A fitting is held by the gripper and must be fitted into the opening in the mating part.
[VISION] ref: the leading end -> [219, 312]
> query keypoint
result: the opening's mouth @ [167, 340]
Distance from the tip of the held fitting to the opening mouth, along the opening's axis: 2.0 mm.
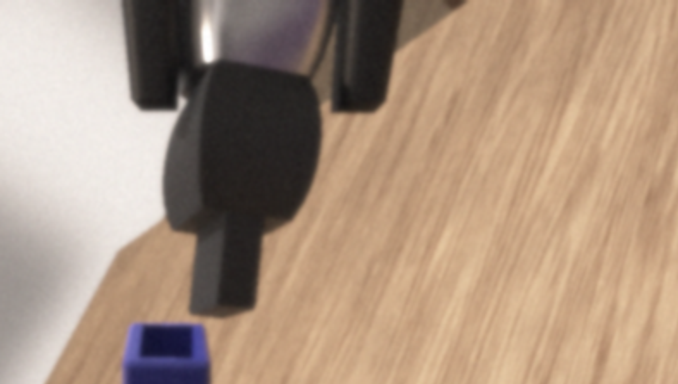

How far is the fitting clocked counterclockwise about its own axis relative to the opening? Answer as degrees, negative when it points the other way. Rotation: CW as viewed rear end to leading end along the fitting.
+11

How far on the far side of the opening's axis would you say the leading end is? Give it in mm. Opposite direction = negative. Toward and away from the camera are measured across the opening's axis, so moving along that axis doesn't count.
+3.3

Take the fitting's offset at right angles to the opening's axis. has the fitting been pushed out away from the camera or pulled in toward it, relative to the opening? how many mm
pushed out away from the camera, 3.3 mm

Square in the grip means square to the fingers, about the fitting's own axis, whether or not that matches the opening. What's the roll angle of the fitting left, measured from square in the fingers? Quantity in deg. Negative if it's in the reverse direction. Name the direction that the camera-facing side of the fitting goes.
-13

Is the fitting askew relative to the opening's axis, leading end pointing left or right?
Left

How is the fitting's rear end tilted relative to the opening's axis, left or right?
Right

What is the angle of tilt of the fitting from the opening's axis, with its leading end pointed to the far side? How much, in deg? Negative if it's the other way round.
-19

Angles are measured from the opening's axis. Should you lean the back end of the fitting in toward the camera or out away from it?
toward

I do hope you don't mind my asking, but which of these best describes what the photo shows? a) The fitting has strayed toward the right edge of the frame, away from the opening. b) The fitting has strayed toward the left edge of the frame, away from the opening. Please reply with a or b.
a

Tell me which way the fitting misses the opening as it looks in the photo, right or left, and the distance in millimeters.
Right, 4.8 millimeters
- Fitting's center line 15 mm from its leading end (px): [236, 154]
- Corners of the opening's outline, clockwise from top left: [142, 324], [193, 325], [196, 358], [138, 358]
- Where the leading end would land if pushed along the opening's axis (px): [219, 332]
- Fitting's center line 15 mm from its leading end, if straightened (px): [225, 146]
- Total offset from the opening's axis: 5.8 mm
